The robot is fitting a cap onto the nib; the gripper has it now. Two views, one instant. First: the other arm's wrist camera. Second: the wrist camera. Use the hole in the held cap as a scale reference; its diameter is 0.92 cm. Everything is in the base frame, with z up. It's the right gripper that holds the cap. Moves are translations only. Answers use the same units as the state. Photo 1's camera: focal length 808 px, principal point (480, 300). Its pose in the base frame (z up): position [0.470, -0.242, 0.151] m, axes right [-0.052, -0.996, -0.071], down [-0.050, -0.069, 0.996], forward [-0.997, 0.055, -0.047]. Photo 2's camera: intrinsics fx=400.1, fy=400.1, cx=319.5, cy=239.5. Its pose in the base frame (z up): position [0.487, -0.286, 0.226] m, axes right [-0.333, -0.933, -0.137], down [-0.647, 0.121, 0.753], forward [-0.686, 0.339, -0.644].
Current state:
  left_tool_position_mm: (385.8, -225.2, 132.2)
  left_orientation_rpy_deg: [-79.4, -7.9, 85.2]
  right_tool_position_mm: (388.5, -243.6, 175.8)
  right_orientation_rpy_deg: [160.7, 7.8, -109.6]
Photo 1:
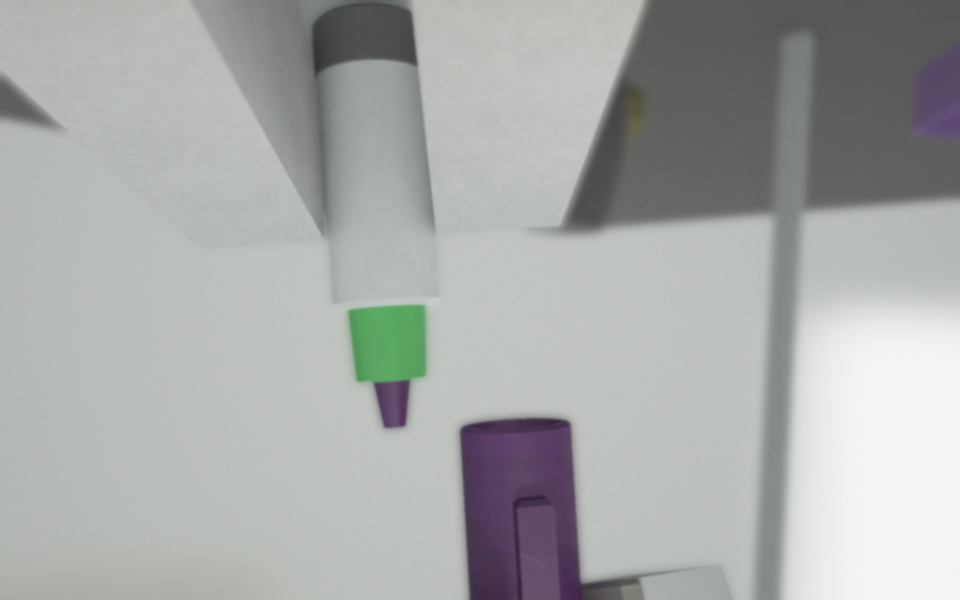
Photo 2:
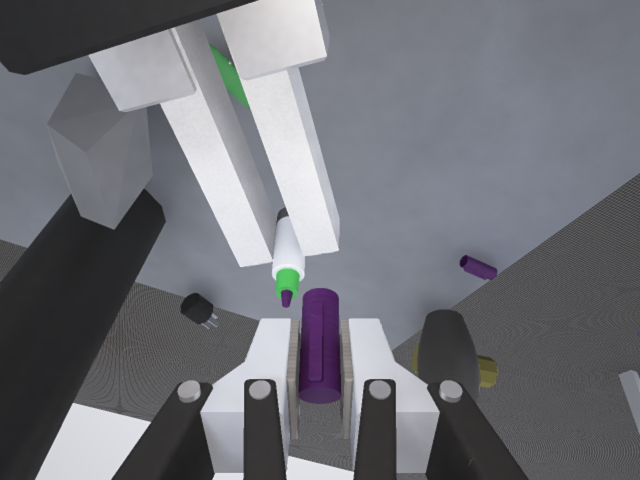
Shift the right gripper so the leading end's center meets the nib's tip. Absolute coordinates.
(387.7, -231.6, 177.3)
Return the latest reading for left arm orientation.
[-79.4, -7.9, 85.2]
